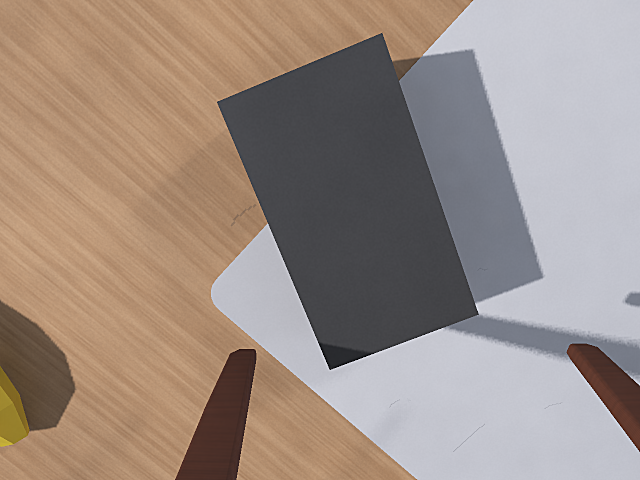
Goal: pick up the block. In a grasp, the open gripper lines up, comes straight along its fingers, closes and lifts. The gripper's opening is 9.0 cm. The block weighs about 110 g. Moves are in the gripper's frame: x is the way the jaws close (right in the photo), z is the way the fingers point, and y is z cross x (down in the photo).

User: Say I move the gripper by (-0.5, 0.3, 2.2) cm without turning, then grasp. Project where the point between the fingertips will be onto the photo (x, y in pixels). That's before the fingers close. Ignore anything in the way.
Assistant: (381, 310)

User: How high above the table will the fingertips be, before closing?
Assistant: 1.3 cm

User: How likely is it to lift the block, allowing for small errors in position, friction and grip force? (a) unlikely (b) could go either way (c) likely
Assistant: a

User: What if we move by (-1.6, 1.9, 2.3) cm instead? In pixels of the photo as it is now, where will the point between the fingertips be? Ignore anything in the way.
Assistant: (348, 343)

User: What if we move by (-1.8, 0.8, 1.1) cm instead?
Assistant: (345, 346)

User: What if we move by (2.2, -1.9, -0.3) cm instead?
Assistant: (507, 305)

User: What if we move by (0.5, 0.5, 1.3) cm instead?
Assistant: (417, 331)

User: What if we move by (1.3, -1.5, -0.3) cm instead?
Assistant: (471, 315)

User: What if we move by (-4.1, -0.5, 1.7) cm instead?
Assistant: (275, 300)
